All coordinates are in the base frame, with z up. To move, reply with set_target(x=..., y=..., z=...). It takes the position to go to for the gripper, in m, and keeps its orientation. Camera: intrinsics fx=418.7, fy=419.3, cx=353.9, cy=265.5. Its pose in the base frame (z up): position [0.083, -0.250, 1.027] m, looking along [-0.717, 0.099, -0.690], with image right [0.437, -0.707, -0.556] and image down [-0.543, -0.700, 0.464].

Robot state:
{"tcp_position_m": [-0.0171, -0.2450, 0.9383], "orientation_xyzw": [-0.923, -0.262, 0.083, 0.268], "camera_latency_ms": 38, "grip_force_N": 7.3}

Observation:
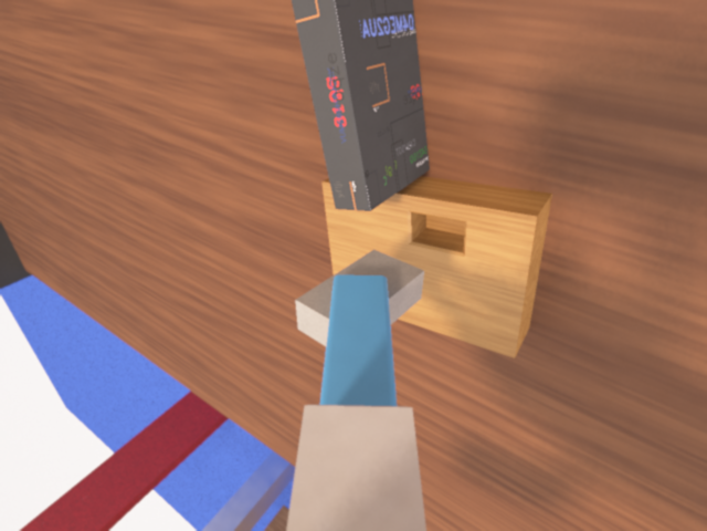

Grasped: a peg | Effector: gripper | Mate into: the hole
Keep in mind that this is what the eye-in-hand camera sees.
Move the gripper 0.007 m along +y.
set_target(x=-0.0171, y=-0.2380, z=0.9383)
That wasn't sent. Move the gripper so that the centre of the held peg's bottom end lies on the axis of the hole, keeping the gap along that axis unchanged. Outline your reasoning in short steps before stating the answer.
Now at [-0.0171, -0.2450, 0.9383]
Move by [0.0006, 0.0006, 0.0000]
x: -0.0171 + 0.0006 = -0.0165
y: -0.2450 + 0.0006 = -0.2444
z: 0.9383 + 0.0000 = 0.9383
Final answer: set_target(x=-0.0165, y=-0.2444, z=0.9383)
